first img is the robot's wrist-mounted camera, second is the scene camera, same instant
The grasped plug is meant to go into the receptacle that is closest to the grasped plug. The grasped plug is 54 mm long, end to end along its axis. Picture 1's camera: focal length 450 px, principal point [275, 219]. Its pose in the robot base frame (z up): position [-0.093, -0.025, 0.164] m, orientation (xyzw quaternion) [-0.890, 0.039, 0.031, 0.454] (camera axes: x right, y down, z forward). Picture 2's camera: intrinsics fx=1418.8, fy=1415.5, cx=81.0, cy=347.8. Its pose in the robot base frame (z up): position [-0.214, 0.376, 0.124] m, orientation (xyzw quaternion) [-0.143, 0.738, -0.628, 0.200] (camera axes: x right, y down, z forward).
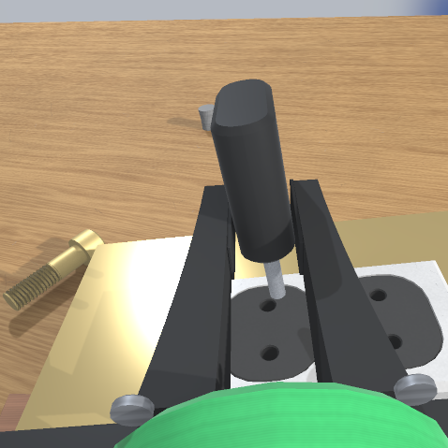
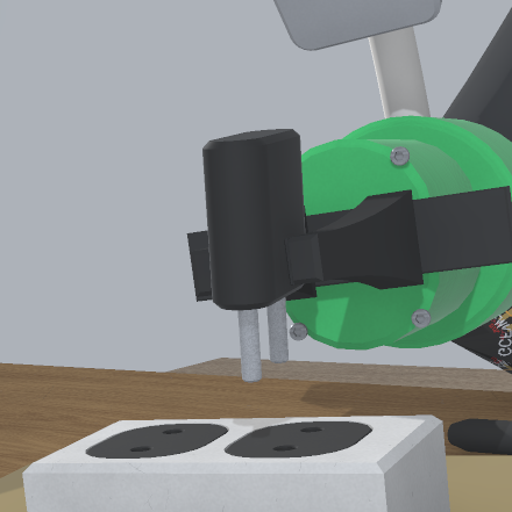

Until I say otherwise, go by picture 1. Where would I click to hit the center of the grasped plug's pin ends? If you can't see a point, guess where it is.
[276, 273]
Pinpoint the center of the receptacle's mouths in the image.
[268, 327]
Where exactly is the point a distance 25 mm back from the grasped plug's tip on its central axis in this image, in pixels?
[262, 203]
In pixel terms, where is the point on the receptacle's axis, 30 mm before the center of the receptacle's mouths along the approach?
[257, 254]
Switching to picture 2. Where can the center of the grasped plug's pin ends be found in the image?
[266, 370]
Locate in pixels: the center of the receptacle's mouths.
[299, 438]
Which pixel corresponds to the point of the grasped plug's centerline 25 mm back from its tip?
[259, 263]
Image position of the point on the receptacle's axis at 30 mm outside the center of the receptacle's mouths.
[286, 311]
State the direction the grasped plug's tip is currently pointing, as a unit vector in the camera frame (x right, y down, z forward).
[0.08, 0.98, 0.20]
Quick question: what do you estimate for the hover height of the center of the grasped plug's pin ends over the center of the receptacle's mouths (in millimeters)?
17.2
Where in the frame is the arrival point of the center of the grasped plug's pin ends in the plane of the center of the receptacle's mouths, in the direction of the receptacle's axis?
[273, 444]
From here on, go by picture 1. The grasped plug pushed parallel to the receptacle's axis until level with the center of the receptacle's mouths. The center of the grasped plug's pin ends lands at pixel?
[281, 312]
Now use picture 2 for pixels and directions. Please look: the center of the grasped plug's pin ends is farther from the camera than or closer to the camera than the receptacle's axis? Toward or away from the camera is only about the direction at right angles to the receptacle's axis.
Closer
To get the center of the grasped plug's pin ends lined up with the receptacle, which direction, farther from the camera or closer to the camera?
Farther
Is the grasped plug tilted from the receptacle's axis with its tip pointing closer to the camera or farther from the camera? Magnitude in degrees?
4° farther
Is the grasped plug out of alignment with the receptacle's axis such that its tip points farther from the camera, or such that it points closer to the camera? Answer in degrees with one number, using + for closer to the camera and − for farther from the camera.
-4
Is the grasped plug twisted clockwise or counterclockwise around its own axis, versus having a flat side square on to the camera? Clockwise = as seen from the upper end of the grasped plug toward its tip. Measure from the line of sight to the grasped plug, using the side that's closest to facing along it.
Clockwise
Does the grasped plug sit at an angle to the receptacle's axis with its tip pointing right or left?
Left
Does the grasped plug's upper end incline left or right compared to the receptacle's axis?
Right
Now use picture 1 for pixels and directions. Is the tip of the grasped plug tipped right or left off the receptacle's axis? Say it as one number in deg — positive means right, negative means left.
3
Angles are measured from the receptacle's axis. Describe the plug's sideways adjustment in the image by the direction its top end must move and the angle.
Right, 3°
